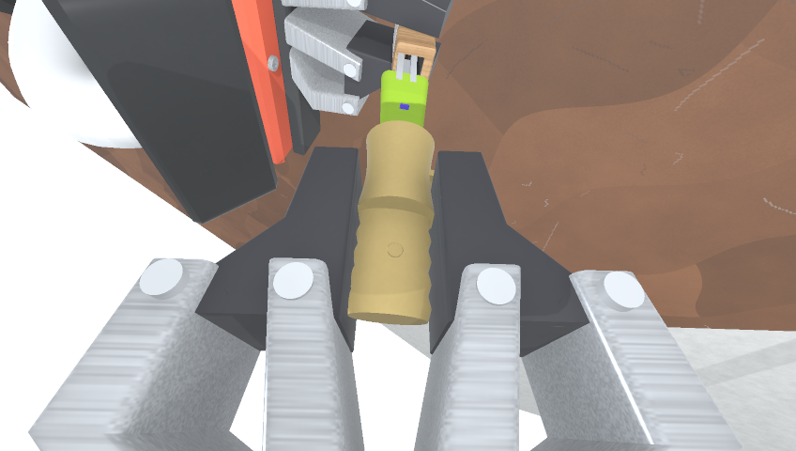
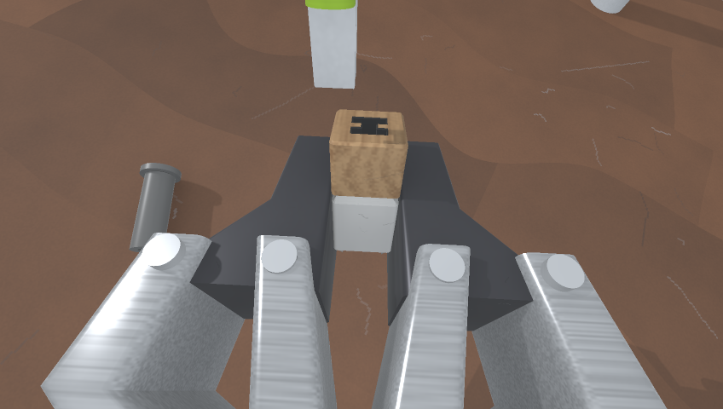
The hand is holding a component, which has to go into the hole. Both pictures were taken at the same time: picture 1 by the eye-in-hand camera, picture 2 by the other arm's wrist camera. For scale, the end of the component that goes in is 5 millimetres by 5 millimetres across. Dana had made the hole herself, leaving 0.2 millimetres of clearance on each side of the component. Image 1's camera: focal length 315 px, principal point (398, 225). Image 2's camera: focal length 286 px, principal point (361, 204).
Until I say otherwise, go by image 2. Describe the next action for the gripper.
Tilt the component's back end 2° further from the camera, pivoting on its tip. Shift the component 0.005 m to the right and 0.003 m further from the camera. Then push it straight in.
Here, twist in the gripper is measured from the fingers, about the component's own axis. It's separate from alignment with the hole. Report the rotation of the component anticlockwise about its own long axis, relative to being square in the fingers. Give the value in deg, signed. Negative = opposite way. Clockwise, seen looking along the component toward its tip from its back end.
-7
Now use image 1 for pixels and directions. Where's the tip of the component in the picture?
(406, 62)
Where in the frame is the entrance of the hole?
(412, 65)
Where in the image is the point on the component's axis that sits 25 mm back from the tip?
(401, 124)
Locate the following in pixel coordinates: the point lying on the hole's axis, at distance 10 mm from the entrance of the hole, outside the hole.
(413, 85)
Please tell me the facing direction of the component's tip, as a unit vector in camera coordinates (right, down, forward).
[0.05, -0.84, 0.55]
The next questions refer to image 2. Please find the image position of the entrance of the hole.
(369, 125)
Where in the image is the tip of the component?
(336, 80)
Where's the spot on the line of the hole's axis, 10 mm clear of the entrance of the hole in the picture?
(373, 54)
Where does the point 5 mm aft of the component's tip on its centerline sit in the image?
(335, 37)
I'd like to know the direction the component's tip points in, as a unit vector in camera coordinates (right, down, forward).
[-0.03, 0.71, 0.70]
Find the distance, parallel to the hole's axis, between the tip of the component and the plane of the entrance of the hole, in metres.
0.007 m
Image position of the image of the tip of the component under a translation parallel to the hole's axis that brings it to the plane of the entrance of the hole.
(337, 133)
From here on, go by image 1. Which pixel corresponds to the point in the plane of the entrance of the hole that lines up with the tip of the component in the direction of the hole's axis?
(406, 47)
